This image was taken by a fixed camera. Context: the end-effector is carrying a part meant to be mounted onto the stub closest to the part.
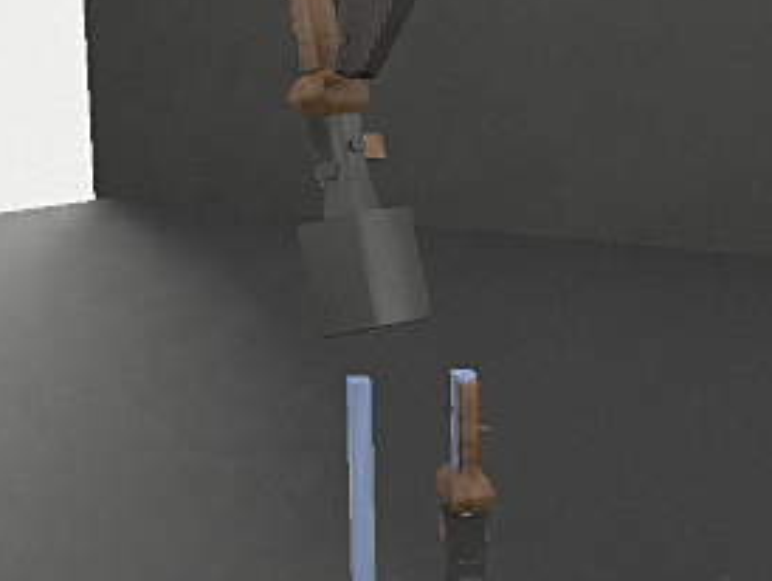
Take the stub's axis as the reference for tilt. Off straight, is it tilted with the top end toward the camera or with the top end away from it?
Top away

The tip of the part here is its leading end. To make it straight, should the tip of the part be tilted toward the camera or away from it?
The tip should be tilted 12° away from the camera.

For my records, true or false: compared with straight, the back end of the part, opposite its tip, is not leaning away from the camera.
False

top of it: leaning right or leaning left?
left

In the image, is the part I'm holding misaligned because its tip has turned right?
Yes

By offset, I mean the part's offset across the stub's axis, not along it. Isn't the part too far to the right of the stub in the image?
Yes

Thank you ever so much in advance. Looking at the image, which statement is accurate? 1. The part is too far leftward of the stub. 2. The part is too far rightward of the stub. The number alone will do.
2

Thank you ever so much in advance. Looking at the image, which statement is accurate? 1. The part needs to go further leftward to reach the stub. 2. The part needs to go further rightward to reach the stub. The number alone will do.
1
